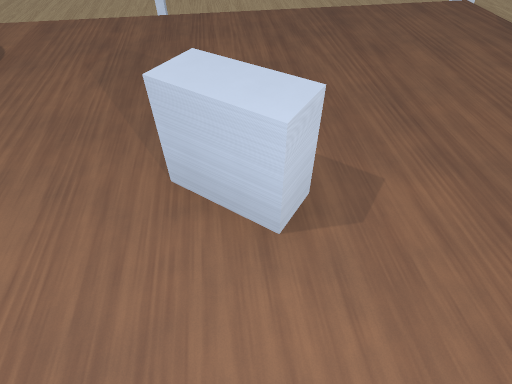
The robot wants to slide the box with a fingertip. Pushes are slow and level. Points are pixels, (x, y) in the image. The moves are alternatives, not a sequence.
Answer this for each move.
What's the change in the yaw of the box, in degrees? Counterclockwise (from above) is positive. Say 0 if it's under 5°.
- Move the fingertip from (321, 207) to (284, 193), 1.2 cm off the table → 0
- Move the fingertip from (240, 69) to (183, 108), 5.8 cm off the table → 41
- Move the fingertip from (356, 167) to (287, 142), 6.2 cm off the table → 0
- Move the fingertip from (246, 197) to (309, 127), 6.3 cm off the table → 40
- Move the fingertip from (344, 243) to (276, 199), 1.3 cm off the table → 0
